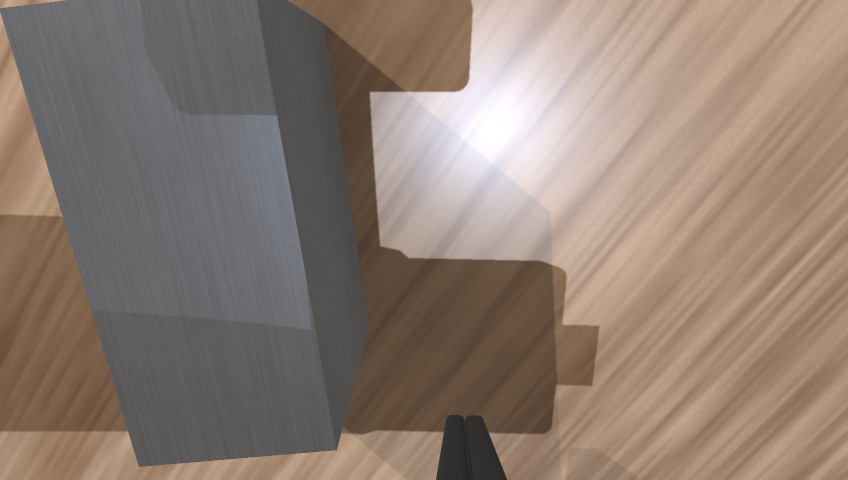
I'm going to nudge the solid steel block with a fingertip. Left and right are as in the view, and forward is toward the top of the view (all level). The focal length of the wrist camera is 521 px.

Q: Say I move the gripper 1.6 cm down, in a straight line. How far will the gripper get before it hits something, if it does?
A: All the way

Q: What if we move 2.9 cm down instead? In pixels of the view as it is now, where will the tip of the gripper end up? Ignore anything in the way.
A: [457, 374]

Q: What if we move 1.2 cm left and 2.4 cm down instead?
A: [416, 383]

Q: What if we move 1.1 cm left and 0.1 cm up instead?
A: [419, 439]

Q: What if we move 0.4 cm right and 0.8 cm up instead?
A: [484, 462]

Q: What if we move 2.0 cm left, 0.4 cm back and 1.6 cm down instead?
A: [385, 410]
